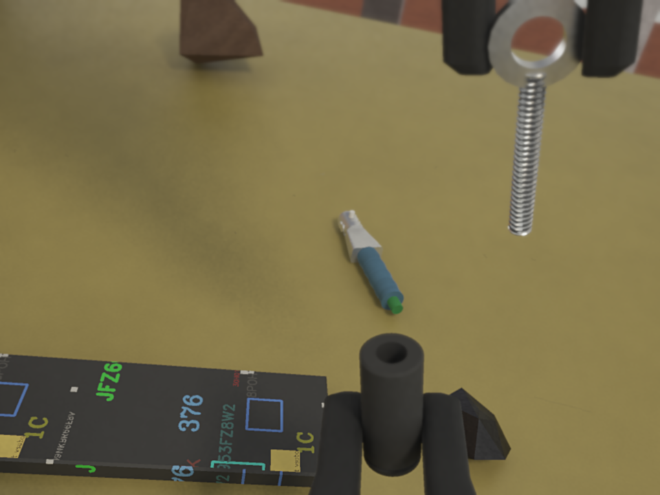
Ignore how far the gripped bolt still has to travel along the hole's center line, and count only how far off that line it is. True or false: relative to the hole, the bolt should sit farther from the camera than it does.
False
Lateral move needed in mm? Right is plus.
-19.0 mm
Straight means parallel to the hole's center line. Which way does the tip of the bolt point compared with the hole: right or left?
Right
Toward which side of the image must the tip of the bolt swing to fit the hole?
Left
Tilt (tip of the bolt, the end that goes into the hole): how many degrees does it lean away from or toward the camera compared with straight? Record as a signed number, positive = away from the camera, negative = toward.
5.8°
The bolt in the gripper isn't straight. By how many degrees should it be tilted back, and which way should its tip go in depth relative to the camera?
5.8°, tip toward the camera
